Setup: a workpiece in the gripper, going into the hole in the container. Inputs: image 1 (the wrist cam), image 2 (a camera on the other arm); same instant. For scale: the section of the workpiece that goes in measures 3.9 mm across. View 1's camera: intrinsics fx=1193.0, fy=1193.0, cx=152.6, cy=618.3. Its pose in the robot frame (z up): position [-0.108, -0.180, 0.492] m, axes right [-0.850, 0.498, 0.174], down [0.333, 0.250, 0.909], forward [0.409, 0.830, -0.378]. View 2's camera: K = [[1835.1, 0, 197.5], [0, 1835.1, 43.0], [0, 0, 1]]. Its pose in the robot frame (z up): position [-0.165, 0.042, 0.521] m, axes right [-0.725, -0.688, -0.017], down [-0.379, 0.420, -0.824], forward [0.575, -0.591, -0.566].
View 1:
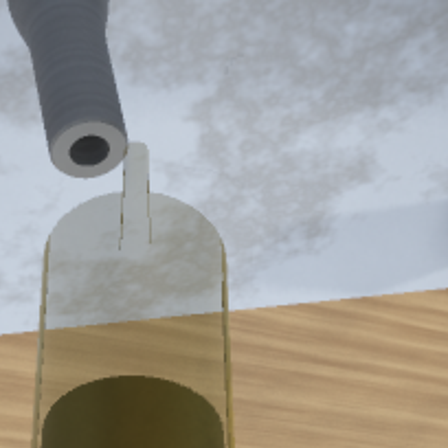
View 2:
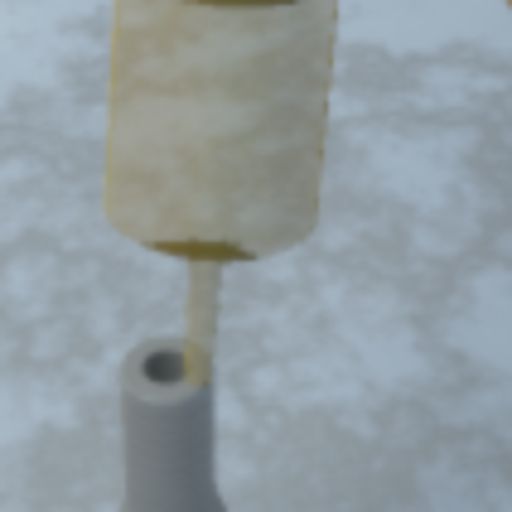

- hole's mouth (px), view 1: (89, 151)
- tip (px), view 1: (136, 151)
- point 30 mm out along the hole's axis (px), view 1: (125, 330)
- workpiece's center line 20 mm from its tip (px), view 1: (135, 256)
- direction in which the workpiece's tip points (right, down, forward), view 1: [0.00, -0.86, 0.51]
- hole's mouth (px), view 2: (166, 366)
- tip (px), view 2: (197, 379)
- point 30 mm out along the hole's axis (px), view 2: (158, 161)
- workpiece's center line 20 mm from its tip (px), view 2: (209, 221)
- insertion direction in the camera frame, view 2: [0.02, 0.82, 0.57]
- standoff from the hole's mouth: 0.31 cm
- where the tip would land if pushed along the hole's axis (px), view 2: (197, 399)
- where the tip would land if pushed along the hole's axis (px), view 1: (132, 133)
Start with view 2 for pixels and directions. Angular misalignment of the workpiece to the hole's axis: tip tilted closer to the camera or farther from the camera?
closer
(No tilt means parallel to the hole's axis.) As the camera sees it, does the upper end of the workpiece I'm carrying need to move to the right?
No
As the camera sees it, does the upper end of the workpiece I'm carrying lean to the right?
Yes
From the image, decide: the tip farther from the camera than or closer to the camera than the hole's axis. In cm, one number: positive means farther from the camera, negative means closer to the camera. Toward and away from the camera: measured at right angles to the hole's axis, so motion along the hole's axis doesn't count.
-0.53
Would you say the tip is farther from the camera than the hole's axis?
no
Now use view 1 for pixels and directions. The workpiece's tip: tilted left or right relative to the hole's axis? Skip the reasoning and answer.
right
